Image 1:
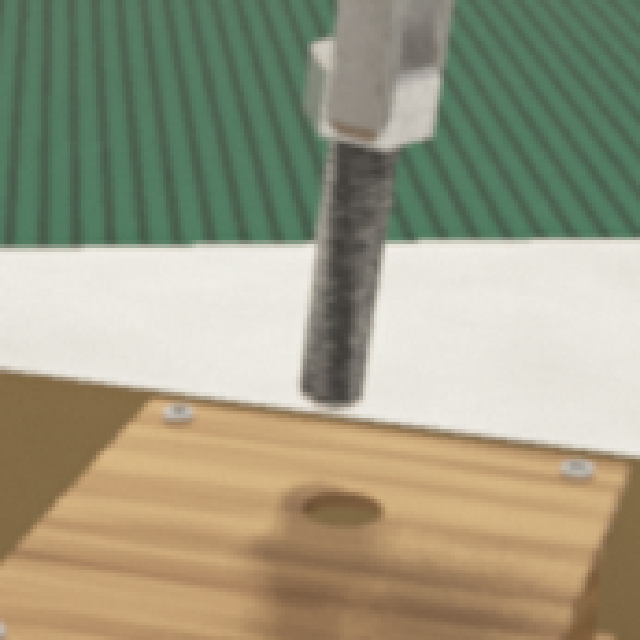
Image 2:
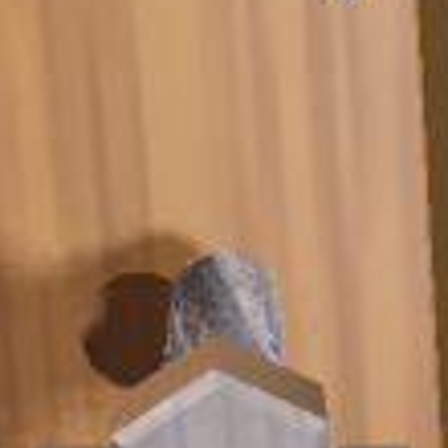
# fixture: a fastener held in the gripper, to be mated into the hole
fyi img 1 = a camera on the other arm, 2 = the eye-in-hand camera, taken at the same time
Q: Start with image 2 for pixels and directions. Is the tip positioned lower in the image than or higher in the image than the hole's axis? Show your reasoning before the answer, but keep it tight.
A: Tip at (223, 301), hole at (140, 332)
Gap along the axis ≈ 11.4 mm
Pushed straight in, it lands at (213, 280)
Its miss has a component of 50.8 px toward the top of the picture
Scale that way ≈ 12.82 px/mm
Offset = 50.8 / 12.82 = 4.0 mm
Answer: higher

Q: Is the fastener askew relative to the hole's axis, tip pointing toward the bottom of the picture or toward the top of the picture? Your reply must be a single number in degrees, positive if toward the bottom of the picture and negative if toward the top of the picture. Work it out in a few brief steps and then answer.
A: Tip at (223, 301)
30 mm back along its center line: (223, 429)
If it were straight, that would be at (258, 368)
The difference has a component of 61.3 px toward the bottom of the picture
At about 16.12 px/mm, that's 61.3 / 16.12 = 3.8 mm
Its tail end leans asin(3.8 / 30) = 7° that way, so its tip points toward the top of the picture
Answer: -7
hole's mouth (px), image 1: (343, 509)
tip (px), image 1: (330, 393)
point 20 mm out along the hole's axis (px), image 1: (347, 347)
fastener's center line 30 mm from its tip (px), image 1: (362, 154)
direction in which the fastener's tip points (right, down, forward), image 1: [-0.11, 0.86, 0.51]
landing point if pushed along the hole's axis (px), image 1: (327, 483)

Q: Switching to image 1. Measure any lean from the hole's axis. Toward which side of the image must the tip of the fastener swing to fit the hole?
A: Right

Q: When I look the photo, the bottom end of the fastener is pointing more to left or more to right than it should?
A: left
